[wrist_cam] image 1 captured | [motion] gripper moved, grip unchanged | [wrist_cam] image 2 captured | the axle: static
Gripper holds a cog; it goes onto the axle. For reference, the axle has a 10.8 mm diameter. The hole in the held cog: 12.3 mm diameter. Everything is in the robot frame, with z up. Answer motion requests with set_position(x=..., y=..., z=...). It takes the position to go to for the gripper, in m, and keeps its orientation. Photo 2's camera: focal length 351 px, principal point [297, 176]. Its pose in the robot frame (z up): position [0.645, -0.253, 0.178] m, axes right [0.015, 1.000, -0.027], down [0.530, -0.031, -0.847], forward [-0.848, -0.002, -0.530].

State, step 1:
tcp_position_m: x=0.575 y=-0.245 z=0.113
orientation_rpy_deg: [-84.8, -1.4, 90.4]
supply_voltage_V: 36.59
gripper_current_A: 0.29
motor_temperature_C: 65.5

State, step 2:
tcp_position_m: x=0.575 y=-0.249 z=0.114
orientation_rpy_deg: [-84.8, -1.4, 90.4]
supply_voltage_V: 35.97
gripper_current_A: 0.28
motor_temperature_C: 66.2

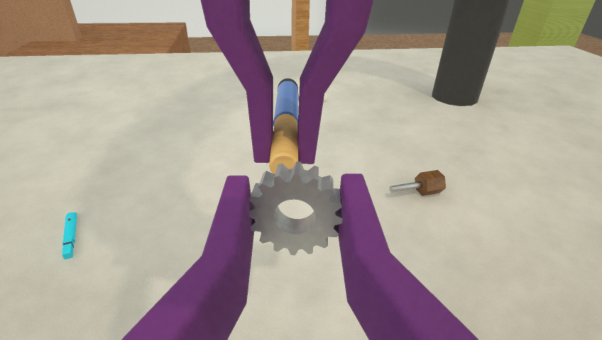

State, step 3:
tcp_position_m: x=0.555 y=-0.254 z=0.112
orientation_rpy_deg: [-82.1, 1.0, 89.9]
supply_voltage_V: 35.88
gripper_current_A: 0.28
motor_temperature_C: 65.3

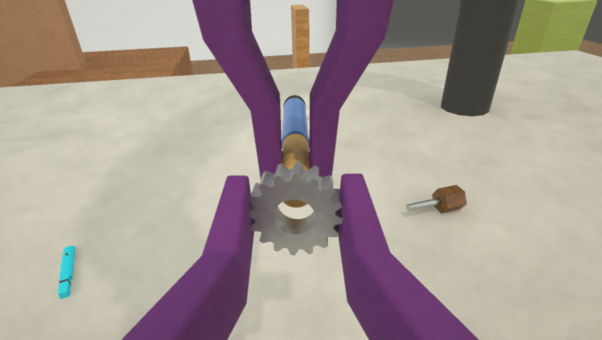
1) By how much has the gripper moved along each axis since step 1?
x=-0.020 y=-0.009 z=-0.001
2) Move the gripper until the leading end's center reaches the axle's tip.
set_position(x=0.553, y=-0.254, z=0.113)
